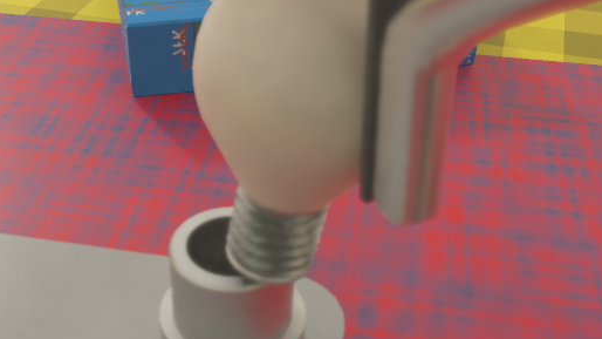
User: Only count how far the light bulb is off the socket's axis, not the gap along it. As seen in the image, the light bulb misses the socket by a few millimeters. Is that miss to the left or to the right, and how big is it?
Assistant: To the right, 5 mm
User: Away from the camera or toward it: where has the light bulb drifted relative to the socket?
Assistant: Toward it
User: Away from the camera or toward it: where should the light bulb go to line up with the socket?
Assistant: Away from it
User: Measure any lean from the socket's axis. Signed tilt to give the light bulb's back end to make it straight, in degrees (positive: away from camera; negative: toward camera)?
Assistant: -2°
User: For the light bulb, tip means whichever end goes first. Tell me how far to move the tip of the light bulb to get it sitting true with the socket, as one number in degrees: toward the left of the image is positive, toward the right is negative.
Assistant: -9°
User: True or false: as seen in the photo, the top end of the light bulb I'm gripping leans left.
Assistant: False
